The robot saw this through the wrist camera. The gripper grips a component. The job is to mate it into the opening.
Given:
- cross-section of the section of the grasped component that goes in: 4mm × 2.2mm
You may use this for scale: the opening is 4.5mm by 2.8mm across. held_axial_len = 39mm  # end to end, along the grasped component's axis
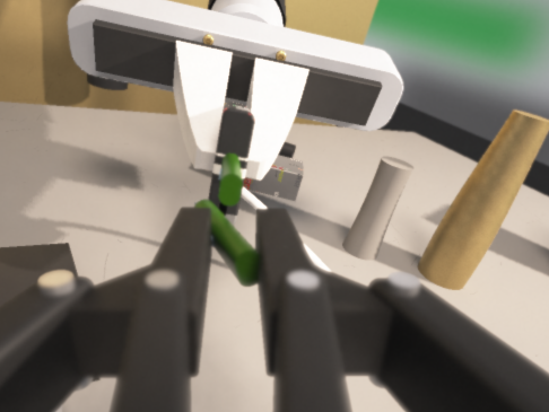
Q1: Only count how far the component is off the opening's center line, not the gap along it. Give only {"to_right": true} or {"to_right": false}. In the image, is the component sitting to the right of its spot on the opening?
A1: {"to_right": false}

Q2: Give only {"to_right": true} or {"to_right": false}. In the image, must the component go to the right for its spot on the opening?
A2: {"to_right": true}

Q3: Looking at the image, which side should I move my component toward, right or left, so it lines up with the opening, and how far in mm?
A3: Right, 6.0 mm

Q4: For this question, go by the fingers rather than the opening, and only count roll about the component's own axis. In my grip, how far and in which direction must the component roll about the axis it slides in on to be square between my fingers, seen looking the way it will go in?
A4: 13° clockwise

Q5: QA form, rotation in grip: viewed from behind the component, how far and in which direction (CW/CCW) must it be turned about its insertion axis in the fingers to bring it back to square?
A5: 13° CW

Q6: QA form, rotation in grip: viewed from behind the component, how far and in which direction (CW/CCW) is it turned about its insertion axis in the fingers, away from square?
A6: 13° CCW

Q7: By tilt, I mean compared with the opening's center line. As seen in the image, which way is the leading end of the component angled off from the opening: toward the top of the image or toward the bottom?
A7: top

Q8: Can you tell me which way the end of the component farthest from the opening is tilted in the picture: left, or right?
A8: Right

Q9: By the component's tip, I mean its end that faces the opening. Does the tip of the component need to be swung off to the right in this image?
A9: Yes.

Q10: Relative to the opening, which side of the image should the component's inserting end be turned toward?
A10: Right

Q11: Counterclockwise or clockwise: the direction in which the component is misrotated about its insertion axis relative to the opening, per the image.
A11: counterclockwise

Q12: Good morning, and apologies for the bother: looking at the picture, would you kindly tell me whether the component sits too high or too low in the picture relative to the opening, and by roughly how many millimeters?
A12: Too high, by 7.9 mm
